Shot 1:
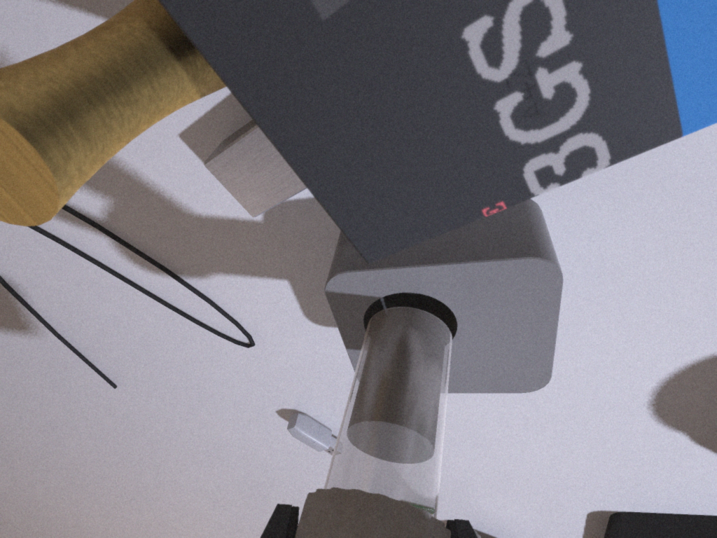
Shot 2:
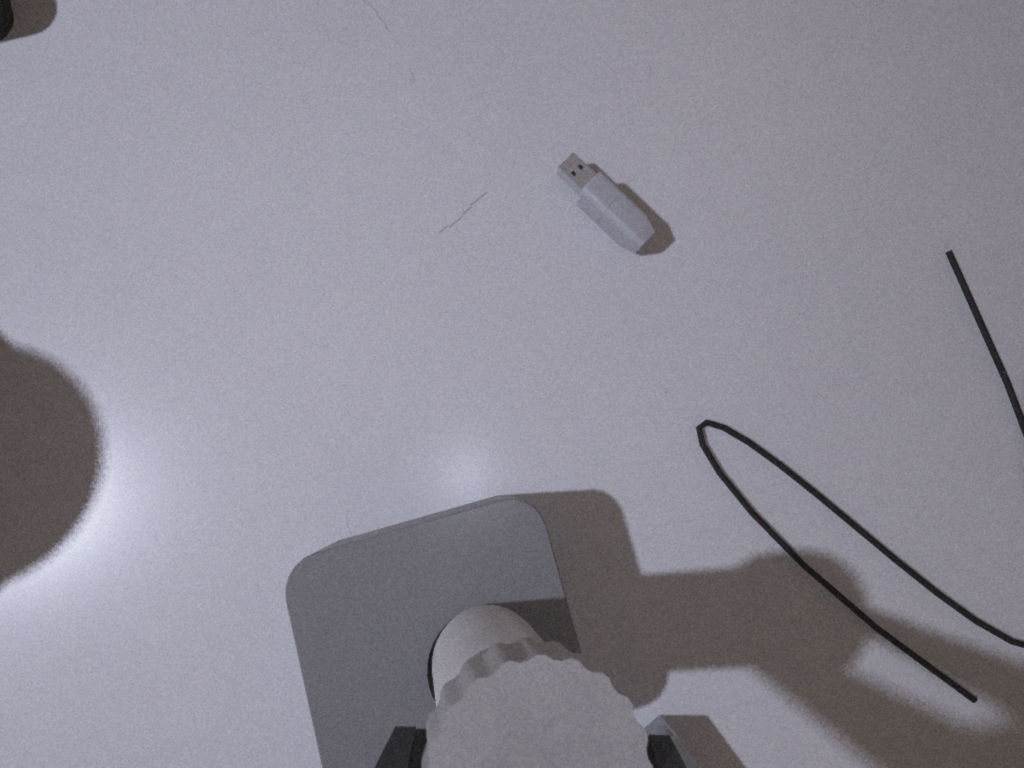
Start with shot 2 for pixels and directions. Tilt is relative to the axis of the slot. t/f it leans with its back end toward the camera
true
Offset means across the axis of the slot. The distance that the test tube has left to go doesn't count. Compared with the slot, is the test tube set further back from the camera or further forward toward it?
Further forward
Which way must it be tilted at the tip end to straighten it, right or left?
right
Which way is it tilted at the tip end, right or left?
left
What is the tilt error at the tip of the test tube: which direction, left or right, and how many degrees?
Left, 5°
